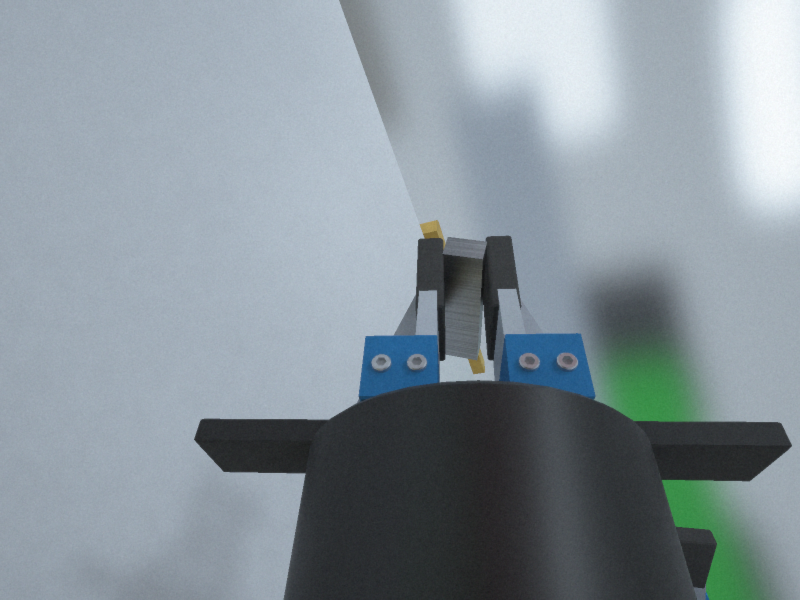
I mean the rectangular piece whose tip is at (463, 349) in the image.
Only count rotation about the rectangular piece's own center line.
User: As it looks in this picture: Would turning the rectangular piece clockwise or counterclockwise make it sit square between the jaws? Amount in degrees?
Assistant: 13° counterclockwise
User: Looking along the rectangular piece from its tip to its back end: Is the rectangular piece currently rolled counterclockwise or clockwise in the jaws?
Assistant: counterclockwise
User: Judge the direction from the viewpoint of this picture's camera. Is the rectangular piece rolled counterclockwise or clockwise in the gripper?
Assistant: clockwise
